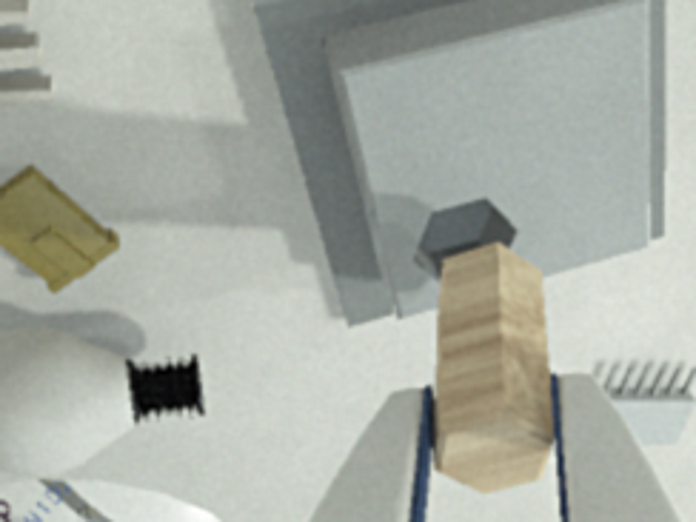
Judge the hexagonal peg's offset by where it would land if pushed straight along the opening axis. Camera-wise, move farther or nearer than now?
Nearer
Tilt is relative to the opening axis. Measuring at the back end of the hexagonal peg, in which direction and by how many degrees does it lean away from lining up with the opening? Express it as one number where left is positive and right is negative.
+16°
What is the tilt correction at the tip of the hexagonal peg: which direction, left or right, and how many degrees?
Left, 16°
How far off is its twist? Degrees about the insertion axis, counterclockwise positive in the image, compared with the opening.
+14
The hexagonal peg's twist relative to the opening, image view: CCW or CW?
CCW
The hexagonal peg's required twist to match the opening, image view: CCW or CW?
CW
